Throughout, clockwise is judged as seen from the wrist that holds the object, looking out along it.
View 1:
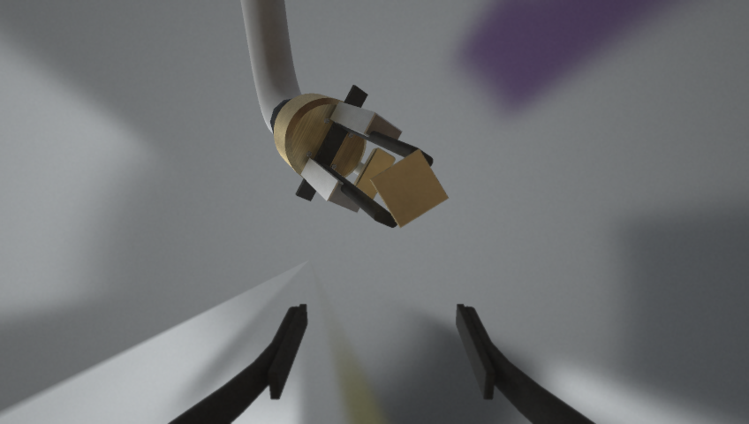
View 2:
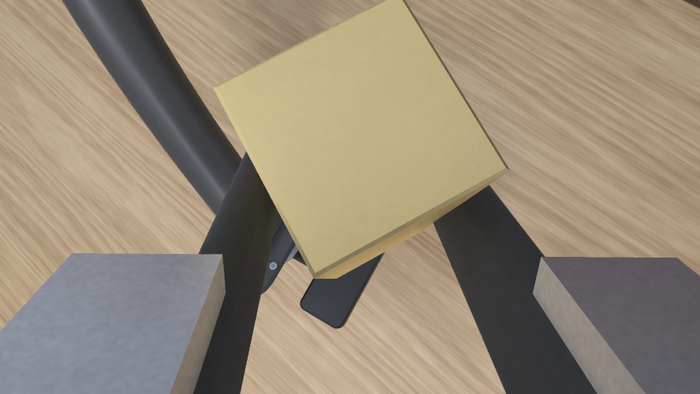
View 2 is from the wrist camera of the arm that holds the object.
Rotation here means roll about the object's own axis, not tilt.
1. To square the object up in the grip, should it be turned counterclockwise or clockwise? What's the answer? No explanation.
clockwise
